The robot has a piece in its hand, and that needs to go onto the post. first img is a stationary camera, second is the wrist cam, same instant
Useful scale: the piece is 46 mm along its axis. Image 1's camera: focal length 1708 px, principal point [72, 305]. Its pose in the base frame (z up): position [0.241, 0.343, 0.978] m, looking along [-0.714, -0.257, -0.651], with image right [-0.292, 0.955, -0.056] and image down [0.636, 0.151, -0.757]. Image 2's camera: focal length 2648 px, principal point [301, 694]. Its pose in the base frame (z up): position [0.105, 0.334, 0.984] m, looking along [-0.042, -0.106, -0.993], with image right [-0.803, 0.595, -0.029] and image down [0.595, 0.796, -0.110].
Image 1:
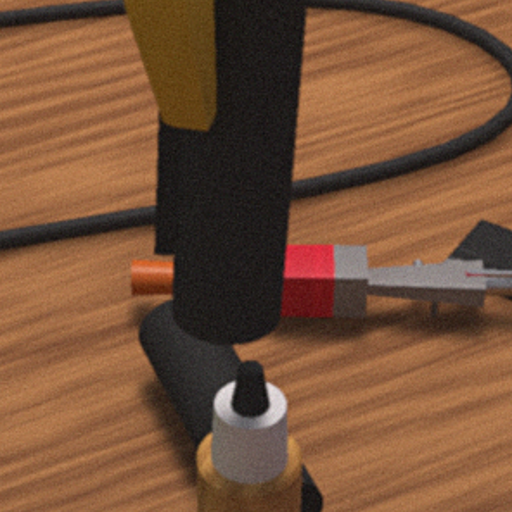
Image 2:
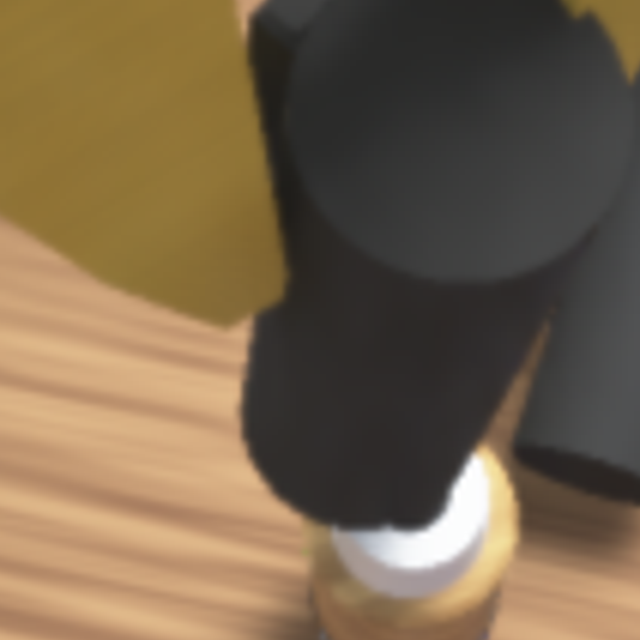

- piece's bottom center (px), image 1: [226, 313]
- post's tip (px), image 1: [251, 368]
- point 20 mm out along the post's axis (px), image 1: [253, 245]
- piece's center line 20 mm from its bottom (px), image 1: [234, 174]
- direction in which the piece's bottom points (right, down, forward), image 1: [0.00, 0.81, 0.59]
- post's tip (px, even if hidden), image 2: [412, 472]
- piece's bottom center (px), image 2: [359, 414]
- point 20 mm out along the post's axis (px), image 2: [417, 397]
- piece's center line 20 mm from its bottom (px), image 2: [394, 310]
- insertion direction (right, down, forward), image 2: [0.03, 0.11, 0.99]
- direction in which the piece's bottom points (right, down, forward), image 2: [-0.06, 0.15, 0.99]
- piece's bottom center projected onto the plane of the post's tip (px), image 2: [361, 451]
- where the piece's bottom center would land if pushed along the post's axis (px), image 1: [225, 373]
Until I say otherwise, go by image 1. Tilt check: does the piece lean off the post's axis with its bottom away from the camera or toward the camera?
toward
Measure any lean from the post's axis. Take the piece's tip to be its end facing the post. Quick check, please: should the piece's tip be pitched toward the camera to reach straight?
No
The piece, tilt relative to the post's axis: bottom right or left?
left
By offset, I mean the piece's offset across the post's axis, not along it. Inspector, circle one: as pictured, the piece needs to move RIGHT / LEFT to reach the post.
Right
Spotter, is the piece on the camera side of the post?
Yes
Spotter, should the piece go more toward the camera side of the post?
No
